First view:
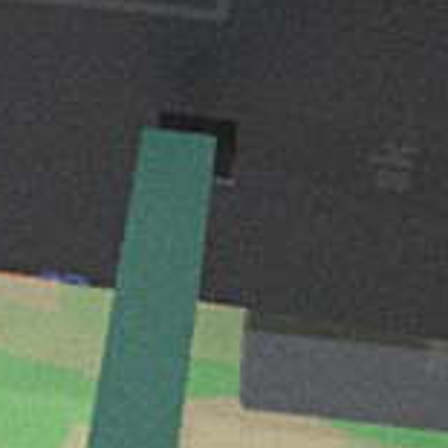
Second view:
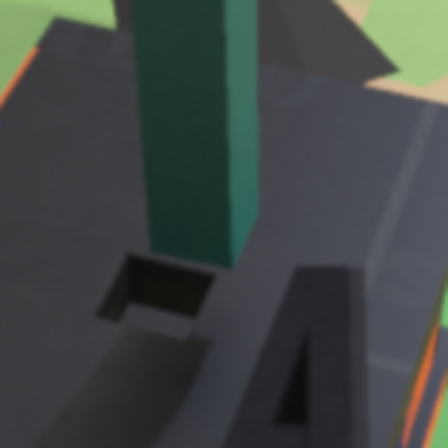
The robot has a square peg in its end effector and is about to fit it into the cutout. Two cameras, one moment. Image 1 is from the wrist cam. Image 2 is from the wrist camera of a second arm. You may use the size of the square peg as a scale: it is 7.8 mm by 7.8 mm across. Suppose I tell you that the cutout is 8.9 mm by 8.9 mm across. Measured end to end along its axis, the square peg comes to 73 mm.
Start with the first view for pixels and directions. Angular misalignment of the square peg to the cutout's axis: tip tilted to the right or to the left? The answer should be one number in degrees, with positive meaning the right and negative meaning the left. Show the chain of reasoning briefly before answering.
Tip at (177, 159)
30 mm back along its center line: (146, 370)
If it were straight, that would be at (140, 361)
The difference has a component of 7.1 px to the right
At about 10.76 px/mm, that's 7.1 / 10.76 = 0.7 mm
Its tail end leans asin(0.7 / 30) = 1° that way, so its tip points to the left
So: -1
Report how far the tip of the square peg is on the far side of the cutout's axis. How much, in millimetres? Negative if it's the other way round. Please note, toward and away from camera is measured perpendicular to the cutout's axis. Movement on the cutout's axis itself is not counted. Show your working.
The first view: tip at (177, 159), cutout at (196, 147)
The second view: tip at (204, 232), cutout at (156, 294)
Let g be the gap along the axis, d the offset away from the first view's camera, and s the offset to the right in the first view
s ≈ -1.9 mm
In the first view it looks 1.7 mm out along the axis: 0.62 g + 0.79 d + 0.01 s = 1.7
In the second view it looks 4.5 mm across the axis (right is positive): -0.92 d - 0.4 s = 4.5
Solving: g = 8.0 mm, d = -4.1 mm
So: -4.1
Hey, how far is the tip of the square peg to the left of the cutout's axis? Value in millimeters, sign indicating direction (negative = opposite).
1.9
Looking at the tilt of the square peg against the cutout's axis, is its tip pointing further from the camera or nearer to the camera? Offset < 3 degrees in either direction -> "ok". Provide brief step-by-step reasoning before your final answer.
Tip at (177, 159)
30 mm back along its center line: (146, 370)
If it were straight, that would be at (140, 361)
The difference has a component of 8.1 px further from the camera
At about 7.18 px/mm, that's 8.1 / 7.18 = 1.1 mm
Its tail end leans asin(1.1 / 30) = 2° that way, so its tip points nearer to the camera
So: ok
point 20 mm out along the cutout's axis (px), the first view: (177, 264)
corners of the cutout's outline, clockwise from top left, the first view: (160, 112), (238, 122), (231, 182), (156, 171)
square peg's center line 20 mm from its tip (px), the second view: (197, 56)
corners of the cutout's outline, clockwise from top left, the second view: (127, 252), (215, 274), (185, 338), (94, 316)
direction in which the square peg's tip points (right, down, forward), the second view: [-0.02, 0.69, 0.72]
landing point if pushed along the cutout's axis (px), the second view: (203, 293)
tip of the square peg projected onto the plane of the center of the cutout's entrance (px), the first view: (185, 117)
